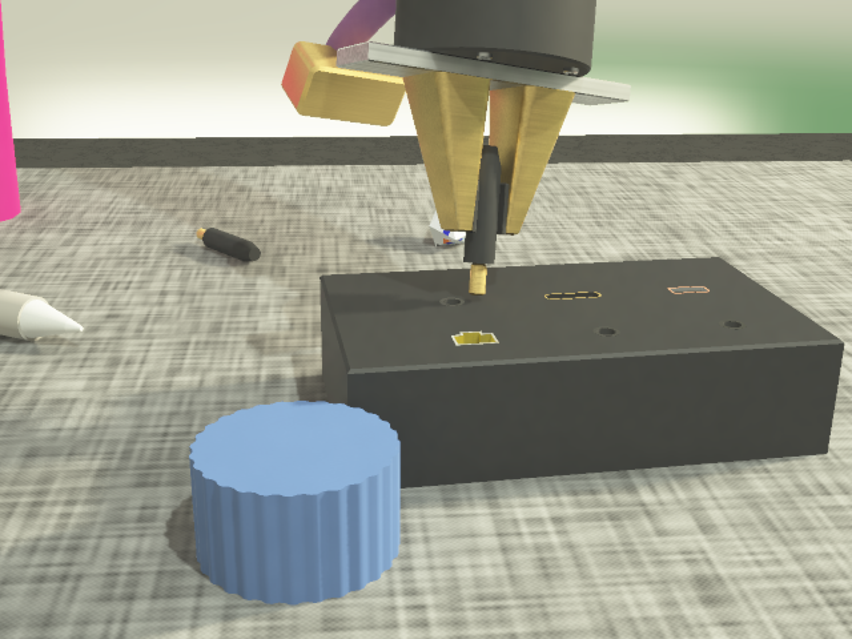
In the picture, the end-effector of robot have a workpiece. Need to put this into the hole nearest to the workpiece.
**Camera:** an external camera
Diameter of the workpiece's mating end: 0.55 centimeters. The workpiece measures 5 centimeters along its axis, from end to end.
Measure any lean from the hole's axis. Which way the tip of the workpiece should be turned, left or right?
It should be turned to the right.
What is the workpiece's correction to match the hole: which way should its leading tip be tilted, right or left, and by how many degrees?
Right, 3 degrees
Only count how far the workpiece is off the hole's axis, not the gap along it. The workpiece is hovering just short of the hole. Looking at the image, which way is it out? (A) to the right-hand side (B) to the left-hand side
A
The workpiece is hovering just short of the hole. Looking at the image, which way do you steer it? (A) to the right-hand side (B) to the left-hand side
B
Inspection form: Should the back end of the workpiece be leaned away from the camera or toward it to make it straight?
The back end should be leaned 16° toward the camera.
